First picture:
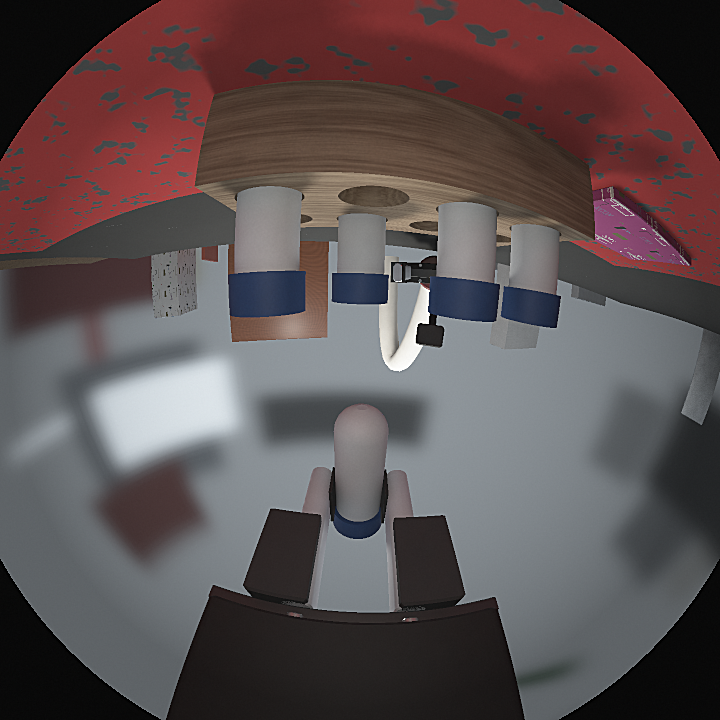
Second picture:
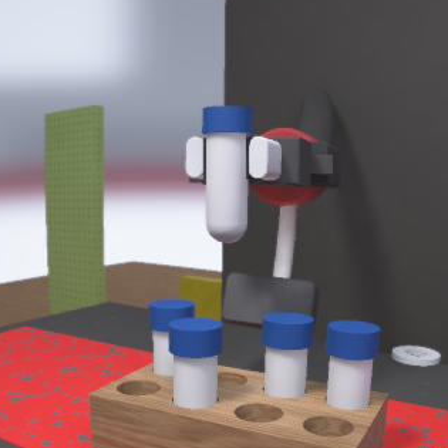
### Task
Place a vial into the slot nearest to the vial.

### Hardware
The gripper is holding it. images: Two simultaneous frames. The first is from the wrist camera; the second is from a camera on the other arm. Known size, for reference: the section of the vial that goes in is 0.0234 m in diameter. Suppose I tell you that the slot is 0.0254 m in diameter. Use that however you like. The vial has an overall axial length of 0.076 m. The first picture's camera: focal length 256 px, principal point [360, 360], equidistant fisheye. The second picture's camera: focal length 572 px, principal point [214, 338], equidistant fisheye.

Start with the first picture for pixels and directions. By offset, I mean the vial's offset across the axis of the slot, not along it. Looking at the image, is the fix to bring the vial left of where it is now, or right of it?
The fix is to bring it right.
